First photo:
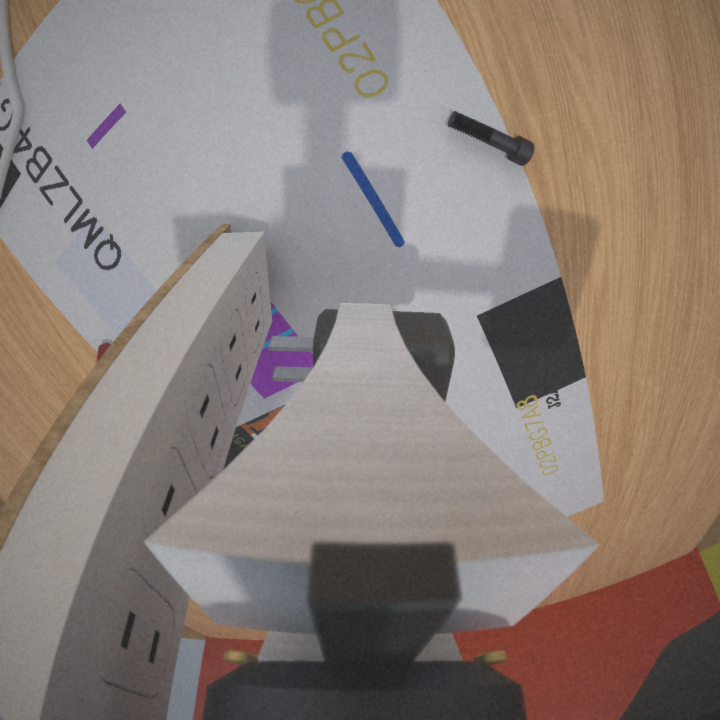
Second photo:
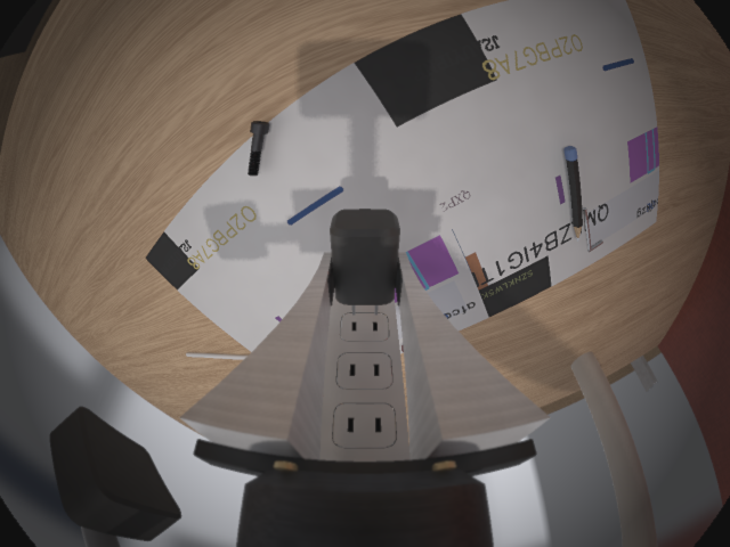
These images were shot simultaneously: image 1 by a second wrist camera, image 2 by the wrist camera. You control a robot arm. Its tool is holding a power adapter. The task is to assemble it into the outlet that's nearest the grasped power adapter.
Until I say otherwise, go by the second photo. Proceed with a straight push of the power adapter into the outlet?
Yes. It's lined up and straight, so push it straight in.
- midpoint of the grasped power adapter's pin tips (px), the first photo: (271, 358)
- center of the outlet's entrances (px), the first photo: (235, 357)
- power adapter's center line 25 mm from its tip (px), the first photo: (345, 360)
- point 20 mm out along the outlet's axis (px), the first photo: (292, 359)
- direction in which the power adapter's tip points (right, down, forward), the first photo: [-1.00, -0.03, -0.02]
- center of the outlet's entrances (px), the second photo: (364, 326)
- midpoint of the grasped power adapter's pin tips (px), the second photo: (365, 311)
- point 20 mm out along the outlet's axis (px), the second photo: (364, 302)
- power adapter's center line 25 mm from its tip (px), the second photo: (365, 277)
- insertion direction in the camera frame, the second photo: [0.00, 0.79, 0.61]
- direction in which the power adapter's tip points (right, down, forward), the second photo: [0.00, 0.79, 0.61]
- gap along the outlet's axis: 12.7 mm
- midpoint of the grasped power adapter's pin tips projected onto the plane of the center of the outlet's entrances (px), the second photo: (365, 326)
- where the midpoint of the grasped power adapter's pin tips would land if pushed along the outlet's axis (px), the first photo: (235, 358)
